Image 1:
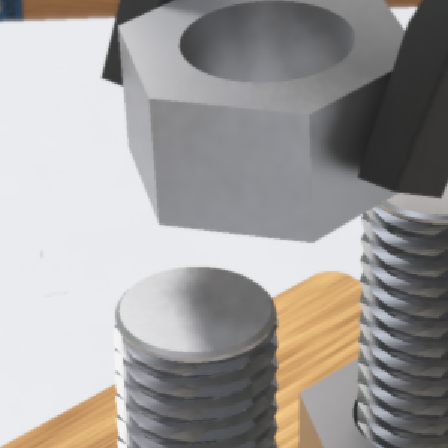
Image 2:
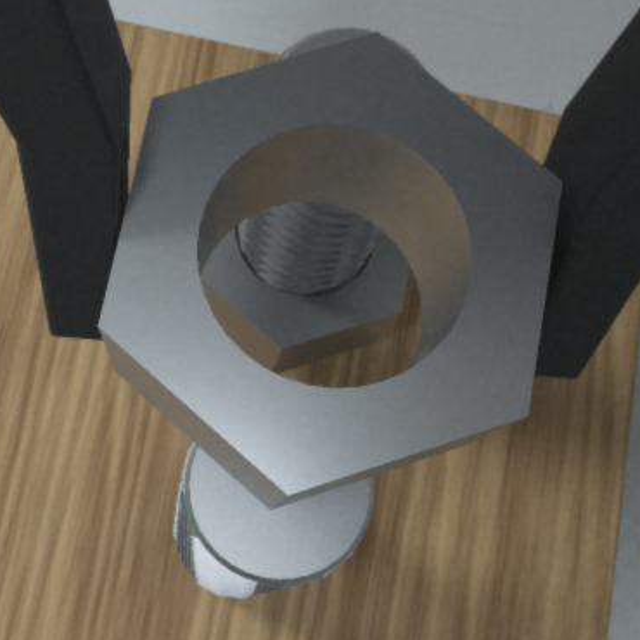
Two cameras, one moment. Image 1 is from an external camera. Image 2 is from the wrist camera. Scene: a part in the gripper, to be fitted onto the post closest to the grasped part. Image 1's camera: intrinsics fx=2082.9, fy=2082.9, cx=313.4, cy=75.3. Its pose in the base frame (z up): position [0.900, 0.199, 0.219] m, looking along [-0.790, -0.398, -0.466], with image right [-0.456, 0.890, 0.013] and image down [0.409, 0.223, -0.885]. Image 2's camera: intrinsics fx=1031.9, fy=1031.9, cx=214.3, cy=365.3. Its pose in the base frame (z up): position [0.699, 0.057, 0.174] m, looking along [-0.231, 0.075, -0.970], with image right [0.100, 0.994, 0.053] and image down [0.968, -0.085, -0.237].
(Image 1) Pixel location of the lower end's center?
(273, 164)
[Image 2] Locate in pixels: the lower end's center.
(309, 309)
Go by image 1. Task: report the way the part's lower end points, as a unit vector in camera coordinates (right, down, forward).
[0.03, 0.88, 0.48]
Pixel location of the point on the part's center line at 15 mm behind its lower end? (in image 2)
(327, 269)
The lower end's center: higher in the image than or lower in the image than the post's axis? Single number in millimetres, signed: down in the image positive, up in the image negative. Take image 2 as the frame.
-17
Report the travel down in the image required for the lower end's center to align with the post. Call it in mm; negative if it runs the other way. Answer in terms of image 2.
+17
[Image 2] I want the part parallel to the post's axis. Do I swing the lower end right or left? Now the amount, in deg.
Left, 2 deg
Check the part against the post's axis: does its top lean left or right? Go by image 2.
Left
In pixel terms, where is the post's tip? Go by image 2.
(280, 486)
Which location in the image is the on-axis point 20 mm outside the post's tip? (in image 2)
(302, 462)
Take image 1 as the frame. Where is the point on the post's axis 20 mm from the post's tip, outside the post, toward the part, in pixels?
(193, 187)
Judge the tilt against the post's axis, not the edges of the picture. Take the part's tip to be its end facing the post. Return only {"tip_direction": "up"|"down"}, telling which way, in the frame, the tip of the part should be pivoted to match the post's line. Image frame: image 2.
{"tip_direction": "down"}
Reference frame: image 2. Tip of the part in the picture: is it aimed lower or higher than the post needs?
higher
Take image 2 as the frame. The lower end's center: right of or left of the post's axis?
Right
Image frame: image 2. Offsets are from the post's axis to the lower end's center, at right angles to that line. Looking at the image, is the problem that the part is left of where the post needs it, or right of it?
It's right of it.
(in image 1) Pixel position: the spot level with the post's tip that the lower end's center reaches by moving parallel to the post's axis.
(272, 256)
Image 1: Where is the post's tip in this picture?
(195, 307)
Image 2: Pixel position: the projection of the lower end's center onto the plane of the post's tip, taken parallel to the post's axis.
(290, 347)
